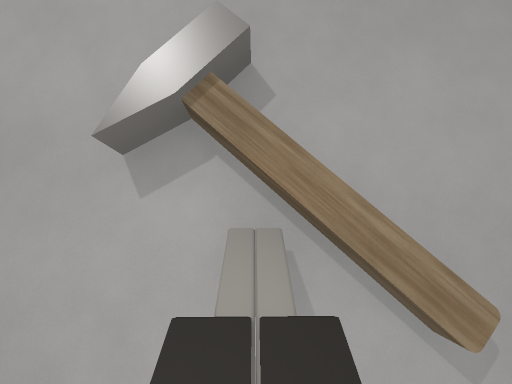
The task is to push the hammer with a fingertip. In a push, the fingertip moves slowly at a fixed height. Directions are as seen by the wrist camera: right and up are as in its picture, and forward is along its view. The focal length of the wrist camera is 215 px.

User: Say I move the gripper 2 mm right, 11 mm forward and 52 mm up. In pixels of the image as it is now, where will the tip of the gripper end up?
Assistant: [259, 130]

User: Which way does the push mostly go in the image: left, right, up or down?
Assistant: up

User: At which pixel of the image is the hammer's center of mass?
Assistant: [201, 88]

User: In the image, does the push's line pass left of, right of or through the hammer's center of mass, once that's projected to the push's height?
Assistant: Right of it

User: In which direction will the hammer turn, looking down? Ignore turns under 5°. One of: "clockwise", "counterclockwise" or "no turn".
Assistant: counterclockwise
